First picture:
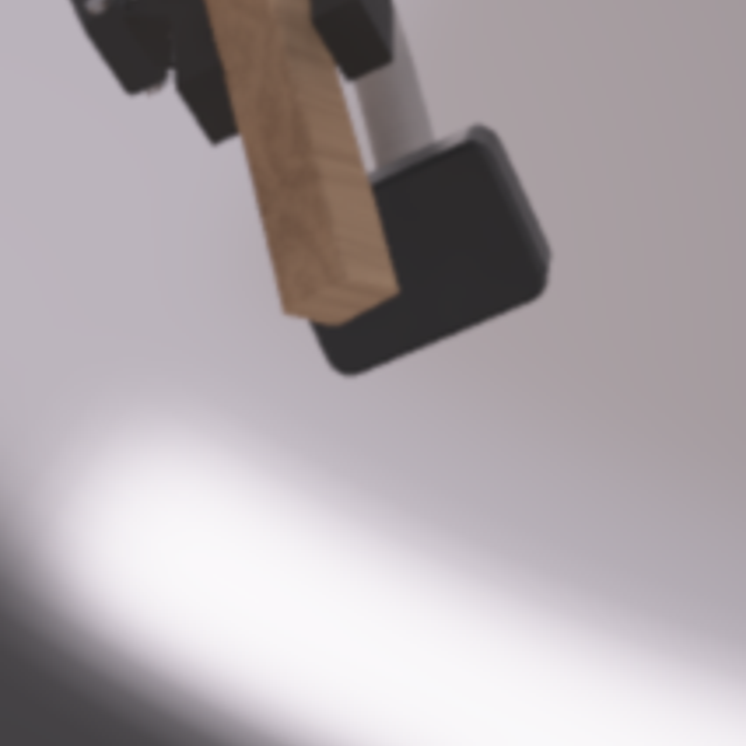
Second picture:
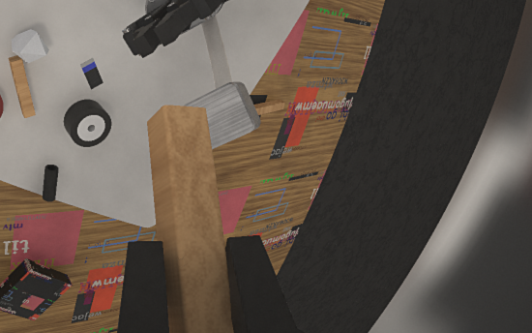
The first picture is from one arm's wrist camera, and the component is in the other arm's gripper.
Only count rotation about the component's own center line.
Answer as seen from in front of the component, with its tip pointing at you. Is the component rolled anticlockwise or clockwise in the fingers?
Anticlockwise
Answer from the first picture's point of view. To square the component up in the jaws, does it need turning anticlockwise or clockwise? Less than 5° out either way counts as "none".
Clockwise
